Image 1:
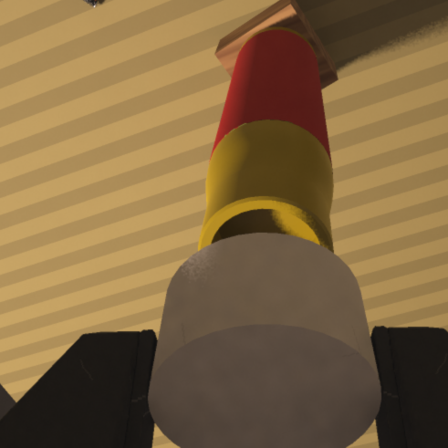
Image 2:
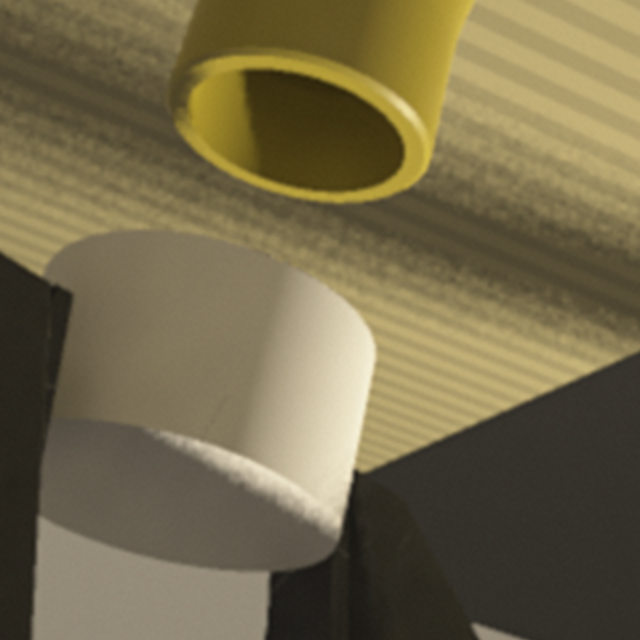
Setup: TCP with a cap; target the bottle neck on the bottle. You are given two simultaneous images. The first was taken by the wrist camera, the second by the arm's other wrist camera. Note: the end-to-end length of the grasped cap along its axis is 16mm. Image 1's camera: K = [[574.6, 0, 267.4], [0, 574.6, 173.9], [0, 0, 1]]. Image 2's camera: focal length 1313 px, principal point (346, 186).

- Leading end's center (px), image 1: (263, 307)
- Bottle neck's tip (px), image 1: (265, 256)
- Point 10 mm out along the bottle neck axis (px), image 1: (263, 294)
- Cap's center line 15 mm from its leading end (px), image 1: (264, 398)
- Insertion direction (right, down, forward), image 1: [0.03, -0.48, 0.88]
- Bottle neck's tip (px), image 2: (296, 134)
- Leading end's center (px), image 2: (208, 322)
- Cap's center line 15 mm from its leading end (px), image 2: (160, 492)
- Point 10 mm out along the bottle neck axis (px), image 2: (268, 233)
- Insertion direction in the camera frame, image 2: [0.21, -0.85, 0.48]
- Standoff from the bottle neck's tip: 17.8 mm
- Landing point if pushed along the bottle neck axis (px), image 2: (261, 143)
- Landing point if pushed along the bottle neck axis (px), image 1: (267, 236)

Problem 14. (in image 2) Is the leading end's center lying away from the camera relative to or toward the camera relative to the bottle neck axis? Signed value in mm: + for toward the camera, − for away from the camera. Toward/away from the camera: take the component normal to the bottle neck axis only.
-3.1

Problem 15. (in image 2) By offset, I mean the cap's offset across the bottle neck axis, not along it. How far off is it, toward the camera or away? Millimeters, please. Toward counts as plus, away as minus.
-3.1 mm

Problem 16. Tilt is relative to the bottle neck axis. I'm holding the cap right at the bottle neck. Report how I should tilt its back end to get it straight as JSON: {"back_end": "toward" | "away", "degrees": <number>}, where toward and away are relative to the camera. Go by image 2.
{"back_end": "away", "degrees": 5}

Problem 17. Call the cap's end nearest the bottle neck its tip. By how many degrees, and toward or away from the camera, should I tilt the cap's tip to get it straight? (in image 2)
5 degrees, toward the camera.

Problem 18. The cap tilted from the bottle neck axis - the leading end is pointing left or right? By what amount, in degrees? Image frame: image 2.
0°

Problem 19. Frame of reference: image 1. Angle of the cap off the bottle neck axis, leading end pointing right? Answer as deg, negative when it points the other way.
-3
